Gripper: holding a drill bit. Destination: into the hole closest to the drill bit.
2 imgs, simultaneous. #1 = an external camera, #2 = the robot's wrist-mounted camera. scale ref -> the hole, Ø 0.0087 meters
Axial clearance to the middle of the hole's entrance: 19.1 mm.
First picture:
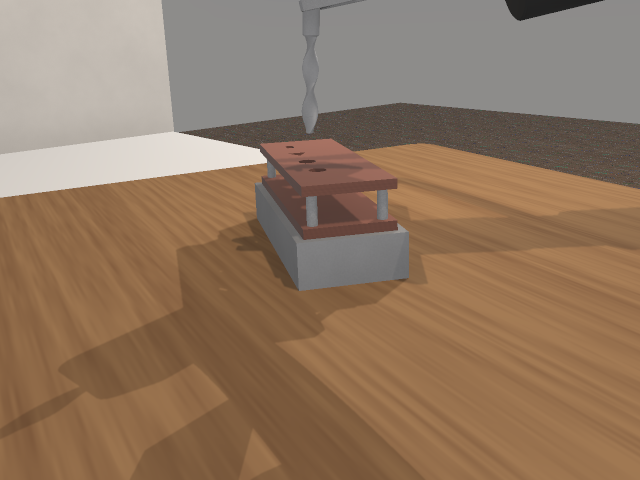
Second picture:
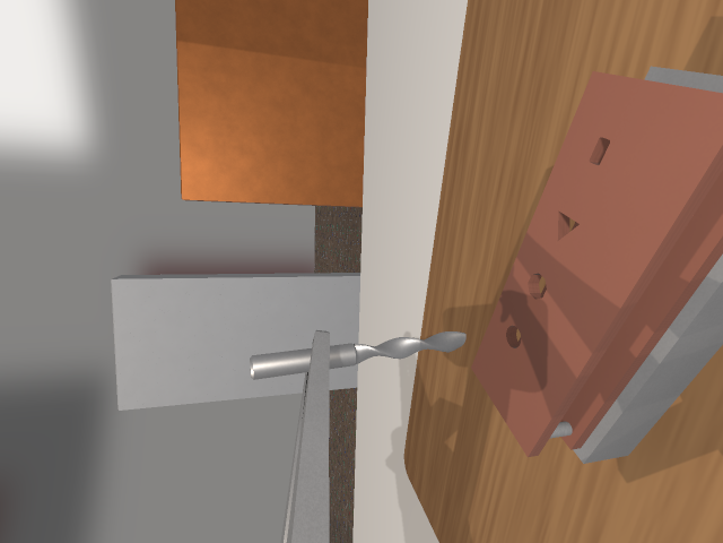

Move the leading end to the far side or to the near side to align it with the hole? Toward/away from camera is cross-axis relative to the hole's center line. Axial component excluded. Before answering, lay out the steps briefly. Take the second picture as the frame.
The second picture: leading end at (462, 339), hole at (513, 336)
The first picture: leading end at (309, 132), hole at (317, 170)
Let g be the gap along the axis, d the offset away from the second picture's camera, and s the offset downward in the second picture
s ≈ -0.1 mm
In the second picture it looks 18.5 mm out along the axis: 0.8 g + 0.6 d = 18.5
In the first picture it looks 17.9 mm out along the axis: 0.98 g - 0.17 d - 0.11 s = 17.9
Solving: g = 19.2 mm, d = 5.3 mm
So: Near side

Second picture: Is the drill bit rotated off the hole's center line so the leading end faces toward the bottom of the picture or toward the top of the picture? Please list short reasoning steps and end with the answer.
Leading end at (462, 339)
50 mm back along its center line: (335, 356)
If it were straight, that would be at (334, 348)
The difference has a component of 8.4 px toward the bottom of the picture
At about 2.95 px/mm, that's 8.4 / 2.95 = 2.8 mm
Its back end leans asin(2.8 / 50) = 3° that way, so its leading end points toward the top of the picture
So: Up

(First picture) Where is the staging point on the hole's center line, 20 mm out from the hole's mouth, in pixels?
(316, 128)

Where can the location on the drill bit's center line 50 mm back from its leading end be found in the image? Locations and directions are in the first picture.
(311, 20)

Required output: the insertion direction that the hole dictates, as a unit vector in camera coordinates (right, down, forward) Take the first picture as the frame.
[0.04, 0.95, 0.30]

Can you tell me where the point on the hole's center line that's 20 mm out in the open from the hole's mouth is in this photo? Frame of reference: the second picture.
(467, 339)

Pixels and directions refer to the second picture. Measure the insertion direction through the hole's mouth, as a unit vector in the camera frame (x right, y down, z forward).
[0.96, -0.01, 0.28]

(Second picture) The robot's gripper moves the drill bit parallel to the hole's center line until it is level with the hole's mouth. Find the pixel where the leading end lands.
(504, 337)

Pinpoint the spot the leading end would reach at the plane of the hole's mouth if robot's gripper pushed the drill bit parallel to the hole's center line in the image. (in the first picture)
(311, 172)
